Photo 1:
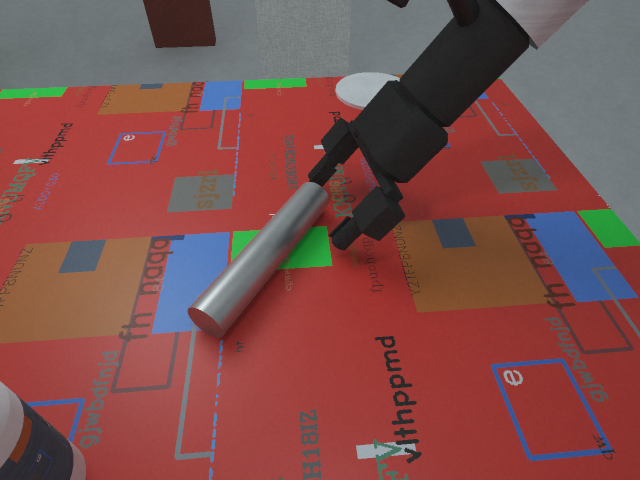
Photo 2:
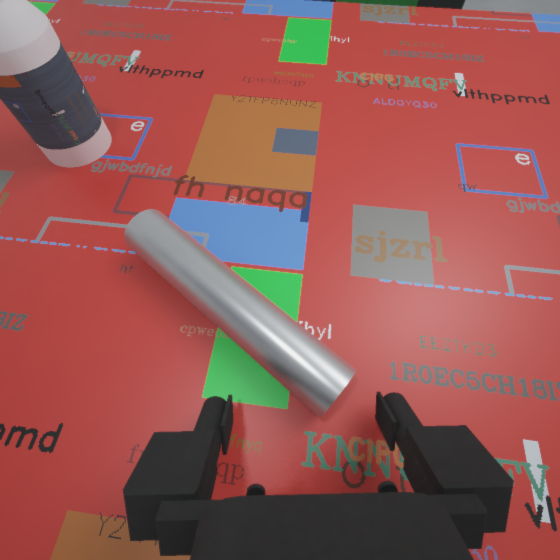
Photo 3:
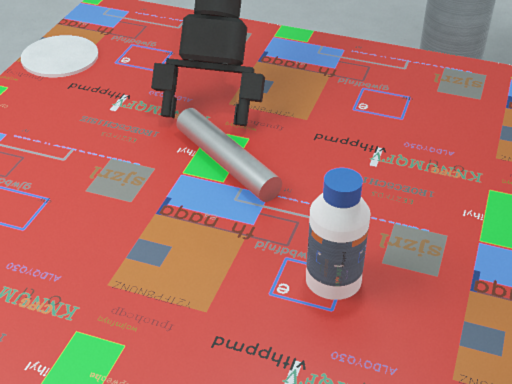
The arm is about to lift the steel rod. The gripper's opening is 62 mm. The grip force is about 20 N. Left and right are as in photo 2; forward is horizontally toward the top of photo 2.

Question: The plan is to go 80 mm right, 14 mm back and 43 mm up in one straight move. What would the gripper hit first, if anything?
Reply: Nothing
